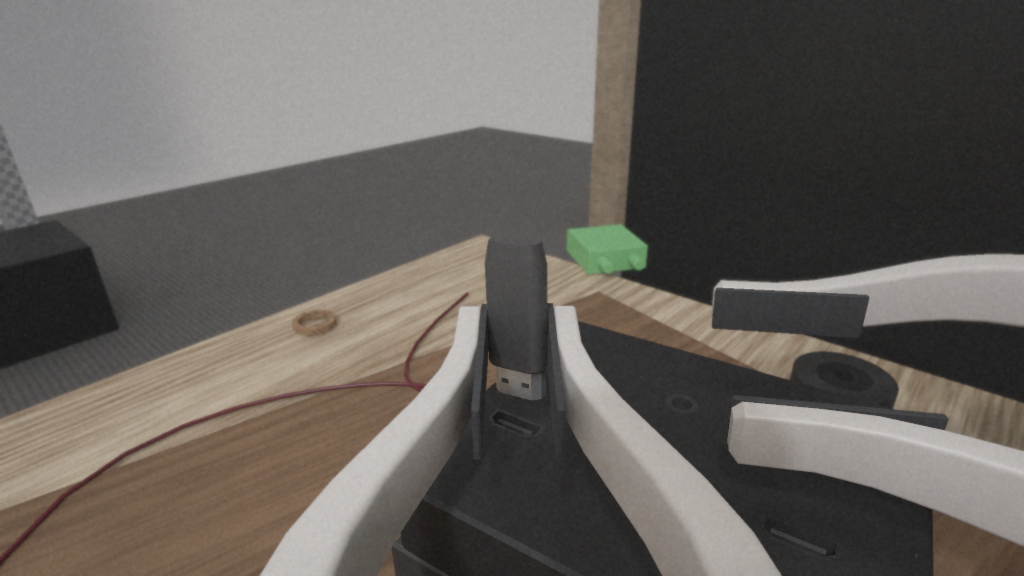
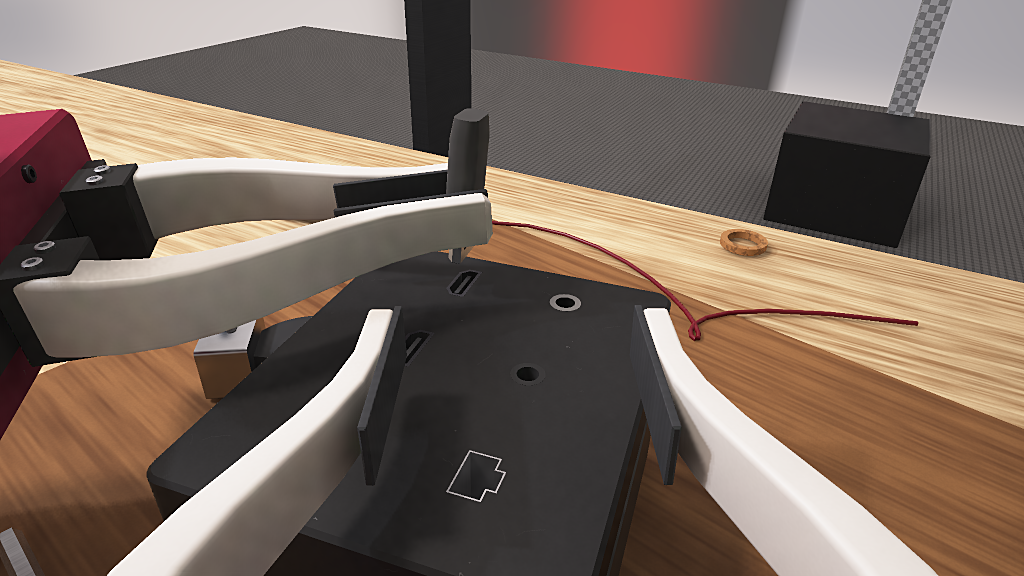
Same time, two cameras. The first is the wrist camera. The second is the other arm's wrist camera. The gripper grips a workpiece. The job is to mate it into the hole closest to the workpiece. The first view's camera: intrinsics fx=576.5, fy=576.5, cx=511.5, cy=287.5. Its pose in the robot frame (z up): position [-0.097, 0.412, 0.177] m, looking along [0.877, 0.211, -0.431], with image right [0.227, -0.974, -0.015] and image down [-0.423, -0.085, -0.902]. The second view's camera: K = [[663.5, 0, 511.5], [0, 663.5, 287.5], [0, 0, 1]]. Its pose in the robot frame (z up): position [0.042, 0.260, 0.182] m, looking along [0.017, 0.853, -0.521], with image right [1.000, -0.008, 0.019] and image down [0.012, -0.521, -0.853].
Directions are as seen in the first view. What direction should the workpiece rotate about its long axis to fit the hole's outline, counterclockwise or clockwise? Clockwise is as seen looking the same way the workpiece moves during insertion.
clockwise
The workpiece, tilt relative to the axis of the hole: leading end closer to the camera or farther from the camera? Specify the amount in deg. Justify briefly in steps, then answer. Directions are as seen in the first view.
Leading end at x=519, y=393
30 mm back along its center line: x=516, y=290
If it were straight, that would be at x=518, y=294
The difference has a component of 4.9 px farther from the camera
At about 1.73 px/mm, that's 4.9 / 1.73 = 2.8 mm
Its rear end leans asin(2.8 / 30) = 5° that way, so its leading end points closer to the camera
So: closer, 5 degrees
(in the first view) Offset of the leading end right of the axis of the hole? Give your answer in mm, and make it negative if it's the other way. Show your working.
Leading end at x=519, y=393, hole at x=514, y=424
Gap along the axis ≈ 11.2 mm
Pushed straight in, it lands at x=519, y=425
Its miss has a component of 5.1 px right
Scale that way ≈ 3.54 px/mm
Offset = 5.1 / 3.54 = 1.4 mm
So: 1.4
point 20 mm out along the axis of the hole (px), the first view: x=513, y=364
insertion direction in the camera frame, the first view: [0.02, 0.90, 0.43]
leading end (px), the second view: x=460, y=253
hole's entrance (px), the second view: x=462, y=282
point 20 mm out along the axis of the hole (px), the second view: x=461, y=225
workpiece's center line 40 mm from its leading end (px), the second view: x=470, y=126
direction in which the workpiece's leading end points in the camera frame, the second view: [-0.11, 0.87, 0.49]
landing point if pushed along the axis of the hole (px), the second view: x=461, y=284
